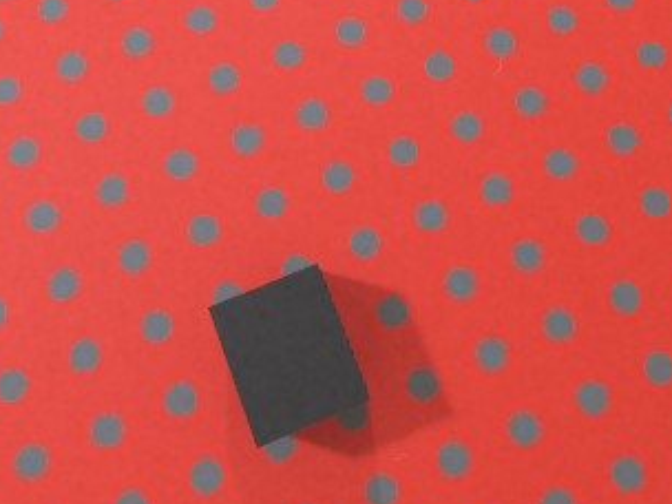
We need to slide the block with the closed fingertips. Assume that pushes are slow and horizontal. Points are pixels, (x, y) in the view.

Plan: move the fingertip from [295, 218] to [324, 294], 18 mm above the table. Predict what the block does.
It slides, and turns clockwise by about 20° (seen from above).
